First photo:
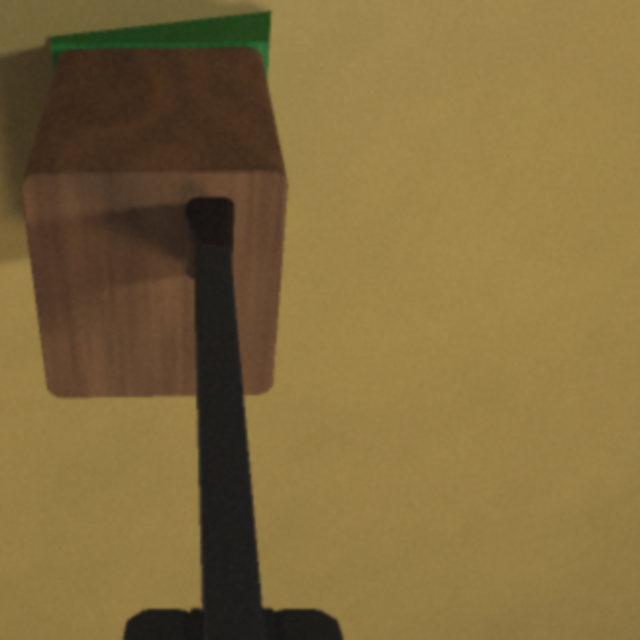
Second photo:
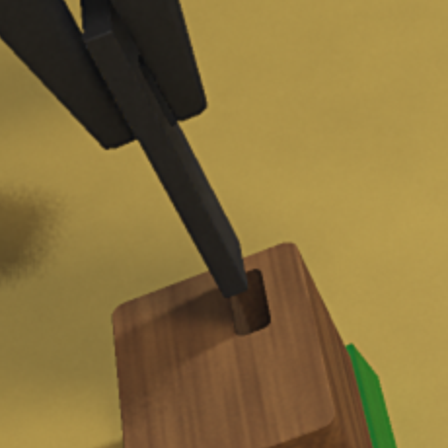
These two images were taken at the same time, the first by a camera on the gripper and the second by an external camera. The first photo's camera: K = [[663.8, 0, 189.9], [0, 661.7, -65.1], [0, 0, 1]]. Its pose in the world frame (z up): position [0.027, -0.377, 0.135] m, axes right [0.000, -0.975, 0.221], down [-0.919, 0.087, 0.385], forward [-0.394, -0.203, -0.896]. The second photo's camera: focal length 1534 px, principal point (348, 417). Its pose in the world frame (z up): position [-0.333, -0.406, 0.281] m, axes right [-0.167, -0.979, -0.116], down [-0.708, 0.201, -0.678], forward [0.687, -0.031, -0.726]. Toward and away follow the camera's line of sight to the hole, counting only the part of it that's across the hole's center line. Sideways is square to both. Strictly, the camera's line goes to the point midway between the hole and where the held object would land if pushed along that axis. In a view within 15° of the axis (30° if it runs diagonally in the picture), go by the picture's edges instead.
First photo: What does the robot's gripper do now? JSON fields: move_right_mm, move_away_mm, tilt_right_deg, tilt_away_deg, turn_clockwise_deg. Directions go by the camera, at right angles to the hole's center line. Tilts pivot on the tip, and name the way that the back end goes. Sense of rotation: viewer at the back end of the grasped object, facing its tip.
{"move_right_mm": 0.0, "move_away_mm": 0.9, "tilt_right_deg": 0, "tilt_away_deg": 0, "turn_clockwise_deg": 0}
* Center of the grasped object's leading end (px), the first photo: (212, 283)
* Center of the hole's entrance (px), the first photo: (209, 239)
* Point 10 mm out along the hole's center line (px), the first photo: (212, 288)
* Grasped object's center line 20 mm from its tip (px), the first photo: (218, 407)
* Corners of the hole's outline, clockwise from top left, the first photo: (185, 197), (235, 196), (232, 279), (186, 280)
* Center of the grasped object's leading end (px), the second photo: (232, 269)
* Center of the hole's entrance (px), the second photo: (248, 301)
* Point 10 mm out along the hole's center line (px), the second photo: (232, 271)
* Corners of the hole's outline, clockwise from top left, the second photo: (225, 279), (260, 266), (272, 325), (236, 339)
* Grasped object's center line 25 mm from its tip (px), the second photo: (188, 187)
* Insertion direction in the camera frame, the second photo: [0.31, 0.62, 0.72]
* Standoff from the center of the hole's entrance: 0.97 cm
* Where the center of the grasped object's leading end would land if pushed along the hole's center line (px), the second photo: (248, 299)
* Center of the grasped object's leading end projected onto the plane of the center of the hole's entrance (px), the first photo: (209, 236)
